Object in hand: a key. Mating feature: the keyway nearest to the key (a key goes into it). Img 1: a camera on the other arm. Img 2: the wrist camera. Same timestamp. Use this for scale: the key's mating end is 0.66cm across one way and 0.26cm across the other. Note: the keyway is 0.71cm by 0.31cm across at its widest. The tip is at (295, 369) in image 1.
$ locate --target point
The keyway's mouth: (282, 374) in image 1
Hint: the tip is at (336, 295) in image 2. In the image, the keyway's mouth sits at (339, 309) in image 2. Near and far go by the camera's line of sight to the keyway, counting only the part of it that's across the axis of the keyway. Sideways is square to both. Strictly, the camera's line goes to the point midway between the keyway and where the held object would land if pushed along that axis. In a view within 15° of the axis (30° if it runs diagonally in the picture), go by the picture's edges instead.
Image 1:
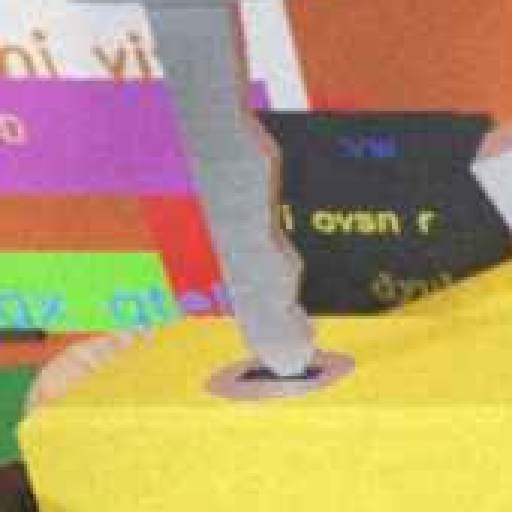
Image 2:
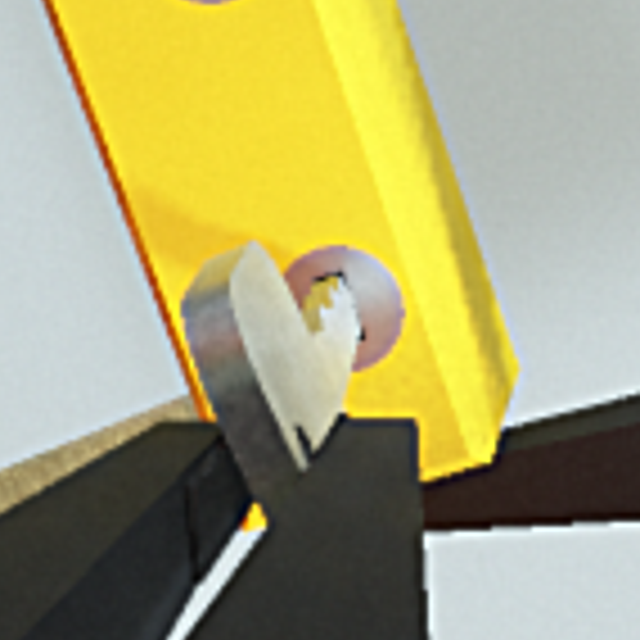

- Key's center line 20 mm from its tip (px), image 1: (237, 158)
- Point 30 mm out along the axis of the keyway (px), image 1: (213, 39)
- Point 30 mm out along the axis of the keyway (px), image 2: (274, 397)
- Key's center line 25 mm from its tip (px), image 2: (316, 358)
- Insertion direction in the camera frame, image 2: [0.00, -0.25, 0.97]
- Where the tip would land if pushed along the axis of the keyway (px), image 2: (337, 294)
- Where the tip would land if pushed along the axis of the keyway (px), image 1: (297, 375)

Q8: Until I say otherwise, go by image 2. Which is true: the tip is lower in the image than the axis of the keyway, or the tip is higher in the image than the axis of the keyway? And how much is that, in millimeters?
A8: 1.6 mm higher

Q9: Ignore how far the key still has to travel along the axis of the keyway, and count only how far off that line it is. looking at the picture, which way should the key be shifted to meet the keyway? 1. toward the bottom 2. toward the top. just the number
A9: 1

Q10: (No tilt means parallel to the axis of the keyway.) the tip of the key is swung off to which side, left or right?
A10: left

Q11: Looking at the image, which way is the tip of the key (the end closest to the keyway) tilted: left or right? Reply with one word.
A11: left

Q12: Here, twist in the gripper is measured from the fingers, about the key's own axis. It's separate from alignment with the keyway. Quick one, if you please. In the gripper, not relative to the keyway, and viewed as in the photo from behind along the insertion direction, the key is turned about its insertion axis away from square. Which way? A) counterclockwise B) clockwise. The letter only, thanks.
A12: A

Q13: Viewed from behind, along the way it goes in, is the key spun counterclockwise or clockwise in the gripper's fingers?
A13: counterclockwise

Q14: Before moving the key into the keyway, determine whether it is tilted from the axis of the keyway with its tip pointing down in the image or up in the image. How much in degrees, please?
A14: 1° down

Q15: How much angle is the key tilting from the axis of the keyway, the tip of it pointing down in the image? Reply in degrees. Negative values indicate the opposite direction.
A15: 1

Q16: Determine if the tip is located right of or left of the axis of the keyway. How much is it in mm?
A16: 0.1 mm left

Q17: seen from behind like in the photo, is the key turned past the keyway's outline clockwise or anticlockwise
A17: anticlockwise

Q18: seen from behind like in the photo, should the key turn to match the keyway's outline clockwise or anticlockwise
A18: clockwise

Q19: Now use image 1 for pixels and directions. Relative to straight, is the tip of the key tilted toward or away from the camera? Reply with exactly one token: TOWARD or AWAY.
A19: AWAY
